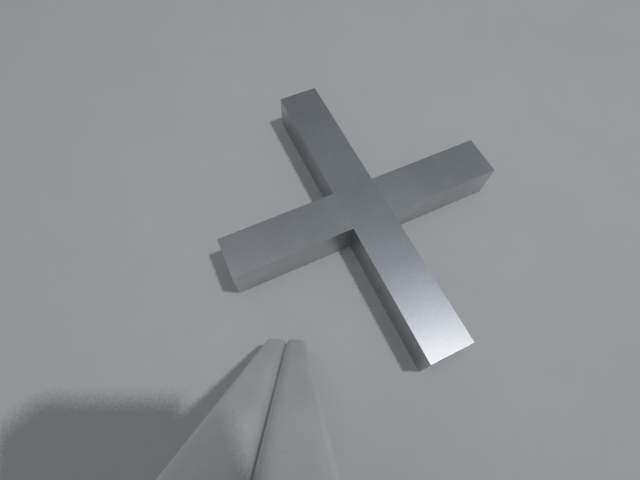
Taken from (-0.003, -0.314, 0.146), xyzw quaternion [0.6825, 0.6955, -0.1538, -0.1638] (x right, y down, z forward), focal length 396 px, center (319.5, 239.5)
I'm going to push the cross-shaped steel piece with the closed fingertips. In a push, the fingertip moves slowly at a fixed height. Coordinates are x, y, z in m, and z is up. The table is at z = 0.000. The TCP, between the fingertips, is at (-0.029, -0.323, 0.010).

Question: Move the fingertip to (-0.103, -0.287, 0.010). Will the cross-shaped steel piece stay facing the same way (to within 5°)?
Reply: Yes.

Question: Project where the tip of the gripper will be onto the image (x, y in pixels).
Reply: (379, 170)

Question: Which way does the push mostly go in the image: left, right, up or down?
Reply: up

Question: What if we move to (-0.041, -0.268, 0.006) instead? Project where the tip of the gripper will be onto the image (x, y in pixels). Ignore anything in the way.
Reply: (439, 317)

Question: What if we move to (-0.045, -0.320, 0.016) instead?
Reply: (295, 295)
